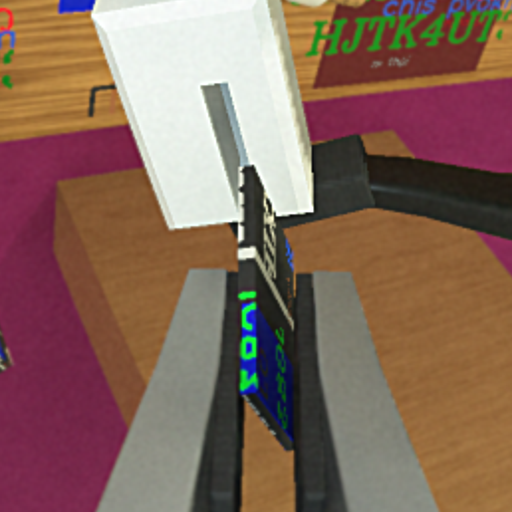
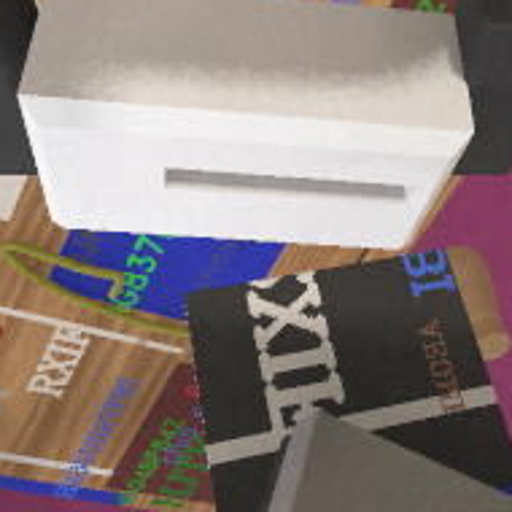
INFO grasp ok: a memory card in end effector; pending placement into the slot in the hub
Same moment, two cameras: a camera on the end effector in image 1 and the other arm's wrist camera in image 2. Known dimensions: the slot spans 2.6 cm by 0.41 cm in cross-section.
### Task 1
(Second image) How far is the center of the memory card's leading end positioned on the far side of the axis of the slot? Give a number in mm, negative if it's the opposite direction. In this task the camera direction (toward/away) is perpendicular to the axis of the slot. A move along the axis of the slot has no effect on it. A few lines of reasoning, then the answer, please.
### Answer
The second image: leading end at x=317, y=273, slot at x=290, y=187
The first image: leading end at x=267, y=211, slot at x=232, y=151
Let g be the gap along the axis, d the offset away from the second image's camera, and s the offset to the right in the second image
s ≈ 2.6 mm
In the second image it looks 7.8 mm out along the axis: 0.86 g + 0.51 d - 0.01 s = 7.8
In the first image it looks 5.6 mm across the axis (right is positive): -0.92 d + 0.4 s = 5.6
Solving: g = 12.0 mm, d = -5.0 mm
=> -5.0
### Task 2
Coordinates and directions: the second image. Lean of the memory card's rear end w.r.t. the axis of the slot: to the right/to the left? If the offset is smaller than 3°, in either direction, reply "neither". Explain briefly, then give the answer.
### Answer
Leading end at x=317, y=273
10 mm back along its center line: x=344, y=384
If it were straight, that would be at x=318, y=385
The difference has a component of 26.3 px to the right
At about 12.02 px/mm, that's 26.3 / 12.02 = 2.2 mm
Its rear end leans asin(2.2 / 10) = 13° that way, so its leading end points to the left
=> right
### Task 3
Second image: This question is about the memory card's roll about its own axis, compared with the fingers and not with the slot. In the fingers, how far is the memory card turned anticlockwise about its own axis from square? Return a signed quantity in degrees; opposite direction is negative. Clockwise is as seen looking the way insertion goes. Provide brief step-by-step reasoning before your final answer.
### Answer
Across its leading end, its midline runs from x=184, y=296 to x=441, y=252
Square in the fingers, that would run from x=187, y=283 to x=430, y=265
So it's rolled about 14° anticlockwise
=> 14
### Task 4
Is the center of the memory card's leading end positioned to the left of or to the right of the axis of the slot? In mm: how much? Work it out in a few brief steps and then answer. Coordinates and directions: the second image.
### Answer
Leading end at x=317, y=273, slot at x=290, y=187
Gap along the axis ≈ 12.0 mm
Pushed straight in, it lands at x=315, y=161
Its miss has a component of 25.8 px to the right
Scale that way ≈ 9.81 px/mm
Offset = 25.8 / 9.81 = 2.6 mm
=> 2.6 mm right
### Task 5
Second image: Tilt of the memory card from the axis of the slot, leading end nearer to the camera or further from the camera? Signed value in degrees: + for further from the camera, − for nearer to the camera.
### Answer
-3
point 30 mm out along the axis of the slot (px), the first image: x=222, y=305
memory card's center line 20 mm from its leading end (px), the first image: x=270, y=339
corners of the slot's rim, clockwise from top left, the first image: x=199, y=85, x=227, y=81, x=262, y=209, x=237, y=212
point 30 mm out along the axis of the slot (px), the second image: x=286, y=501
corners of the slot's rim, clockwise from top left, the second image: x=164, y=167, x=416, y=186, x=406, y=205, x=164, y=188
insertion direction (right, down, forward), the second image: [0.00, -0.83, 0.56]
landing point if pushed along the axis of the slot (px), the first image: x=269, y=155
